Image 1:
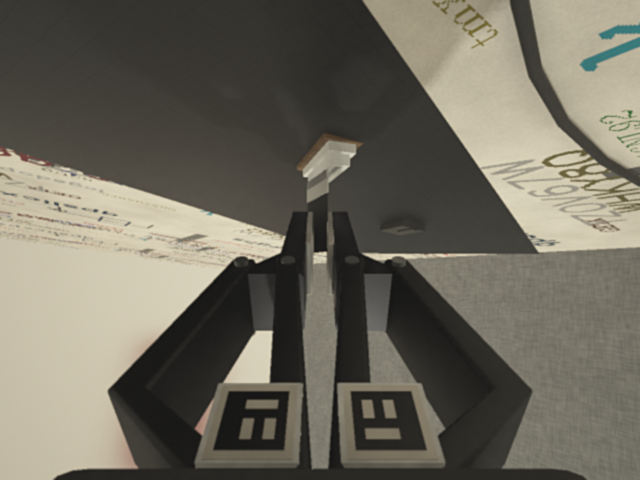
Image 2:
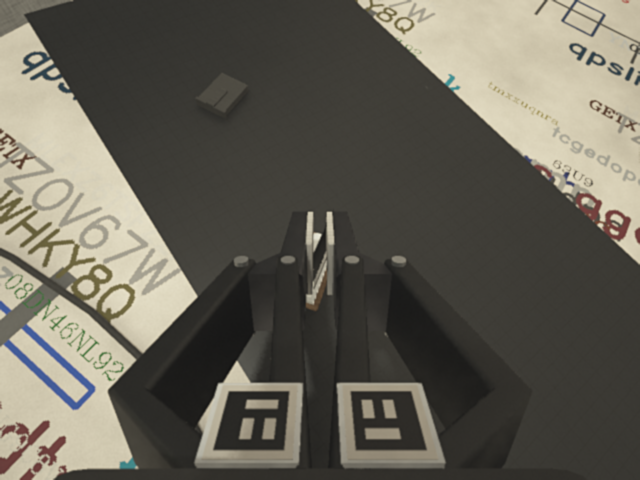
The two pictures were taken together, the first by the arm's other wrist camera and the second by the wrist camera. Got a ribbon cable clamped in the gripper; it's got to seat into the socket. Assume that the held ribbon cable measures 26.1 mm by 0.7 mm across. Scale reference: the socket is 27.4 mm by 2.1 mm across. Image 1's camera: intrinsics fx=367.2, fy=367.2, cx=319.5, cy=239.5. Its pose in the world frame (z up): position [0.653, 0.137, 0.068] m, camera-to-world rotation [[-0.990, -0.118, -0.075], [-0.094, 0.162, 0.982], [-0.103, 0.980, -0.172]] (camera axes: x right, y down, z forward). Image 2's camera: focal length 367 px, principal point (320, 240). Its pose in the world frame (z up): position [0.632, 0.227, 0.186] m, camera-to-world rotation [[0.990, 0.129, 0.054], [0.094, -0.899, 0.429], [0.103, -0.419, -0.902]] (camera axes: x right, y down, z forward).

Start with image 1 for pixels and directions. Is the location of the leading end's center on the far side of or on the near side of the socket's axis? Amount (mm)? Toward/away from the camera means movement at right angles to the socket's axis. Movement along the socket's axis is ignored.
3 mm to the near side

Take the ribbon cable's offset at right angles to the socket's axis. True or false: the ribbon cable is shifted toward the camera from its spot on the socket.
True

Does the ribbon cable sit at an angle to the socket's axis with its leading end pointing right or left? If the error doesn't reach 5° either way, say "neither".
neither

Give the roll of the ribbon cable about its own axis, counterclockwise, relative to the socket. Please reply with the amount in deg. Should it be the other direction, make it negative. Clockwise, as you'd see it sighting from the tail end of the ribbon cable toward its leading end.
-2

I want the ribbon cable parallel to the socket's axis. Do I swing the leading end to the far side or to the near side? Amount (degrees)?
4° to the far side

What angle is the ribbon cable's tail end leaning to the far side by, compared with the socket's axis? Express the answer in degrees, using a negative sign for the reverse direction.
4

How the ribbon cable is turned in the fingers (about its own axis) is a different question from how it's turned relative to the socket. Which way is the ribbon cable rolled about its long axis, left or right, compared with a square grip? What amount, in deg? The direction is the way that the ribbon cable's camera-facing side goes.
20° right

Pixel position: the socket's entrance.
(327, 176)

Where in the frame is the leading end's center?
(317, 176)

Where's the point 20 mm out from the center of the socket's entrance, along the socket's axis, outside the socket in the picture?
(326, 219)

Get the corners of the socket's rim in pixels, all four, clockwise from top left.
(315, 184), (335, 166), (340, 167), (319, 184)

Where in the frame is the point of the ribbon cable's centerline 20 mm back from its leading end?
(317, 220)

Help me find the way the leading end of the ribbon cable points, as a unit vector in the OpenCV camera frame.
[0.00, -1.00, 0.07]

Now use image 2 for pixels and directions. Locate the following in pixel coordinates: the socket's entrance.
(313, 262)

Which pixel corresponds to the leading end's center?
(322, 267)

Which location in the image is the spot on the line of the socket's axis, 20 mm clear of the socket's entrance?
(313, 245)

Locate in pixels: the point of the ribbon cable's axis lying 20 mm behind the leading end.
(322, 248)

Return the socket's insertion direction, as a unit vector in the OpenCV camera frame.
[-0.01, 0.45, 0.89]

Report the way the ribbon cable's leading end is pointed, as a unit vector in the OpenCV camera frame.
[0.00, 0.51, 0.86]

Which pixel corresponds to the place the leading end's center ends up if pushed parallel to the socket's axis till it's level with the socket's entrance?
(322, 268)

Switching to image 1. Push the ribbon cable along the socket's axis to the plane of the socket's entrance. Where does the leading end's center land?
(317, 174)
